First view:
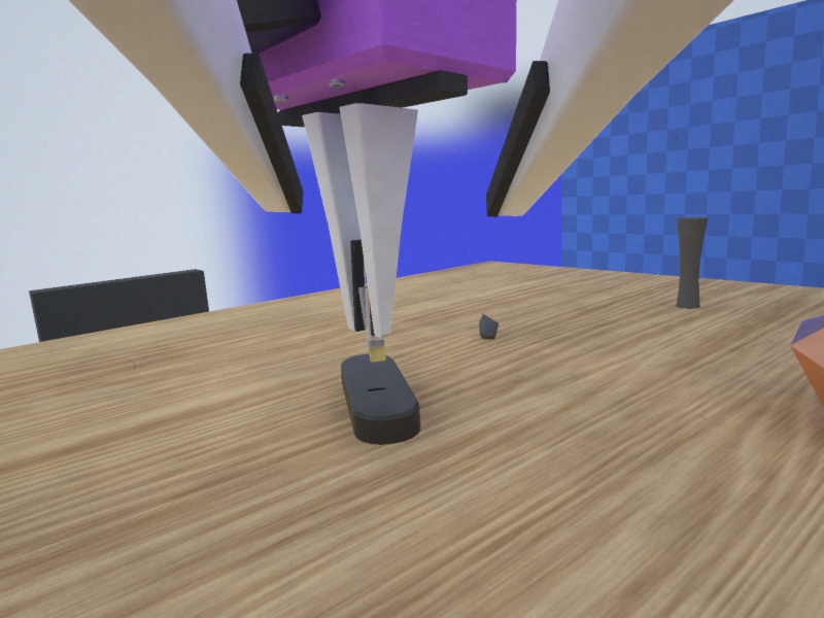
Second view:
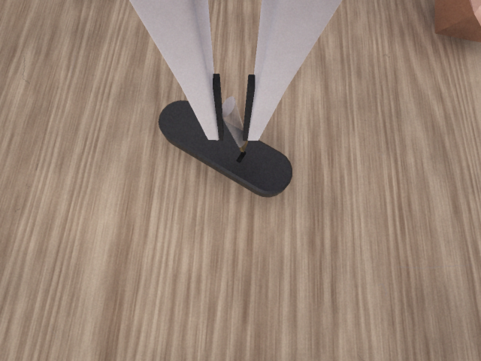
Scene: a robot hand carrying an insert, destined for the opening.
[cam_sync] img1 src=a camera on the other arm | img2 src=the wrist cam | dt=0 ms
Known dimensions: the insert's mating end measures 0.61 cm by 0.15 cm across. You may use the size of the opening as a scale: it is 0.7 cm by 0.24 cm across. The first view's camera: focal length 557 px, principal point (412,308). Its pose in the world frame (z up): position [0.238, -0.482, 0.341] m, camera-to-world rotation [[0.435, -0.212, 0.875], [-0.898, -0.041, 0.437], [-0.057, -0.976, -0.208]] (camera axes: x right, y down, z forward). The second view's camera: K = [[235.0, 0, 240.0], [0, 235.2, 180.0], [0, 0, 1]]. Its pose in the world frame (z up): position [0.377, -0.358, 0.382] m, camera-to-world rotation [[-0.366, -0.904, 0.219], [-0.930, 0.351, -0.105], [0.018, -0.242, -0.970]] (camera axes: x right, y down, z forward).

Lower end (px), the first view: (378,361)
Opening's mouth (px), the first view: (376,389)
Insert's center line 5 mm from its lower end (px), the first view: (376,348)
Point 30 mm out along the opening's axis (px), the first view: (371,314)
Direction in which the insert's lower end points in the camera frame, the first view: [0.12, 0.99, -0.07]
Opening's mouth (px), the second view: (241,156)
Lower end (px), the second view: (244,146)
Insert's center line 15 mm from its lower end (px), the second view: (236,128)
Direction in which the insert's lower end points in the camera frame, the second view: [0.23, 0.37, 0.90]
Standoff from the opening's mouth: 11.4 mm
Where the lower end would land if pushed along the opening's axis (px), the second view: (243,155)
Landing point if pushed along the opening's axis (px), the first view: (380,389)

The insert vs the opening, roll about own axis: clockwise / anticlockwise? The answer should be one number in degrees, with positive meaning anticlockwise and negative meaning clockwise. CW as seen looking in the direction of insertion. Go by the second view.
12

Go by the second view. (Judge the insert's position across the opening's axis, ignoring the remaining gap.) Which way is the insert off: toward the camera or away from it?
Away from the camera, 0.9 mm.

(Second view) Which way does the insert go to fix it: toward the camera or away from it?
Toward the camera, 0.9 mm.

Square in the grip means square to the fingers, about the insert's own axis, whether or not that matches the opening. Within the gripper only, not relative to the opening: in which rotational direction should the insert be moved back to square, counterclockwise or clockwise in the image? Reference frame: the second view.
Counterclockwise

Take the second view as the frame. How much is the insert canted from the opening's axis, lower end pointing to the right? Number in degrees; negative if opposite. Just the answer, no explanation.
15

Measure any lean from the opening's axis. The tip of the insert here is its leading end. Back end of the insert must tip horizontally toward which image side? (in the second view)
Right

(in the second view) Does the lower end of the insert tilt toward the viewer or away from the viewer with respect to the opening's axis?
Toward

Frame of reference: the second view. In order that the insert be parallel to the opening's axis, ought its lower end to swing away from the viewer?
Yes

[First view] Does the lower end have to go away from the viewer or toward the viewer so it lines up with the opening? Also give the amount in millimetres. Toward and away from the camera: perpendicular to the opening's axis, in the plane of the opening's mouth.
Away, 0.5 mm

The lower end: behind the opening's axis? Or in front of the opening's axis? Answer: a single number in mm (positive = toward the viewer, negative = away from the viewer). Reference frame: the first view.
0.5
